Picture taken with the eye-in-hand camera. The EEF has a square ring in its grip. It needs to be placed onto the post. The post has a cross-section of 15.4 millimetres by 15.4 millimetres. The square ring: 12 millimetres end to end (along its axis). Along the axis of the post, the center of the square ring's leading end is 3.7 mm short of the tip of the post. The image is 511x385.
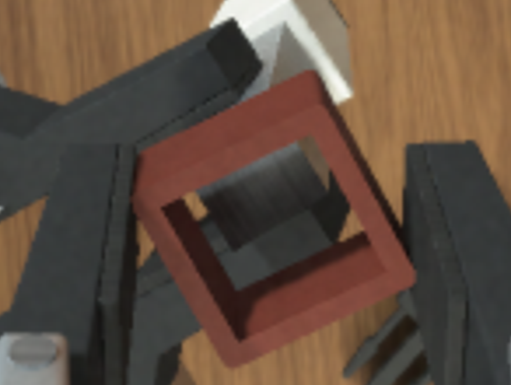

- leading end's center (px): (270, 194)
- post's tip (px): (250, 174)
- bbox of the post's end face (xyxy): [171, 95, 329, 252]
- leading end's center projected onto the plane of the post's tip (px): (271, 186)

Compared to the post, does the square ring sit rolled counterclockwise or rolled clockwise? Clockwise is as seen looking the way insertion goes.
clockwise

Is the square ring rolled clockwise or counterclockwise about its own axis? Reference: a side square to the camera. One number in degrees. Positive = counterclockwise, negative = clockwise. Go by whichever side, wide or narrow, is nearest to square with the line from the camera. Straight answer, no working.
22

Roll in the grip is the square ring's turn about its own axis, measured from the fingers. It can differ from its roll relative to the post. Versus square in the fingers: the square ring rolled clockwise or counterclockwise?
counterclockwise

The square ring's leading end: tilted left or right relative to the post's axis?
left

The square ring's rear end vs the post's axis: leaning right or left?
right

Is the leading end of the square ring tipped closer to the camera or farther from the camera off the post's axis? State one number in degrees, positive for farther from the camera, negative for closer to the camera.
-10

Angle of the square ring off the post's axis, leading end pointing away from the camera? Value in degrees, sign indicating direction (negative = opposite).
-10
